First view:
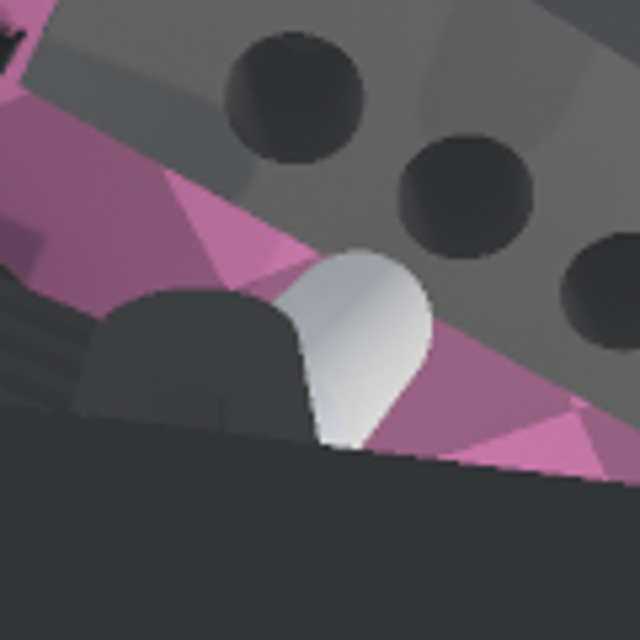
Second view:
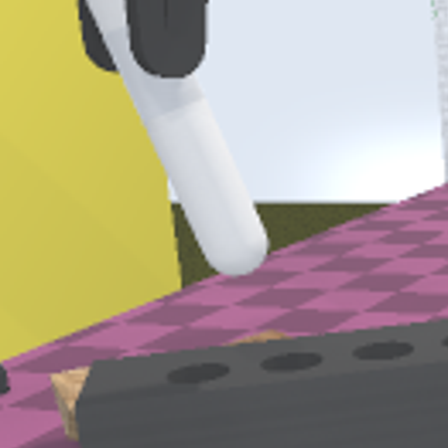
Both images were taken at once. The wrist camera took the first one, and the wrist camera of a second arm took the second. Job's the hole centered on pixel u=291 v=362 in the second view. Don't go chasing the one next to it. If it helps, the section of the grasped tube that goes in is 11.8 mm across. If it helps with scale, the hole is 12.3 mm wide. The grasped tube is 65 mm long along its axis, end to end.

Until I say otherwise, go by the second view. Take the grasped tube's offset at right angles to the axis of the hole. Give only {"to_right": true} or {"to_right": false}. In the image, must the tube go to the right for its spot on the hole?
{"to_right": true}
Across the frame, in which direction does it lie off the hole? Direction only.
left
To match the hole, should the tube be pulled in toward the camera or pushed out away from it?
Pushed out
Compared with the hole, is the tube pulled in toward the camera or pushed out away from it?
Pulled in
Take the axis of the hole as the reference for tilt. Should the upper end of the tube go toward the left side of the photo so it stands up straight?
No
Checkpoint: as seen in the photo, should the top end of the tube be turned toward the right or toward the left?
right
